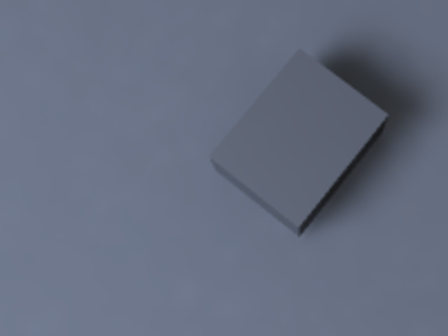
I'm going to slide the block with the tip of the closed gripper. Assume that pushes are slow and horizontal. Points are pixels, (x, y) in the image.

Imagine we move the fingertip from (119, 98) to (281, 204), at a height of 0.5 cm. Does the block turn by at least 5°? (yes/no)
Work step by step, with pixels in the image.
In the image, it goes mostly right.
The center of mass is at (299, 143).
The push's line passes below the center of mass.
Pushing right, below the center of mass, turns it counterclockwise.
Answer: yes
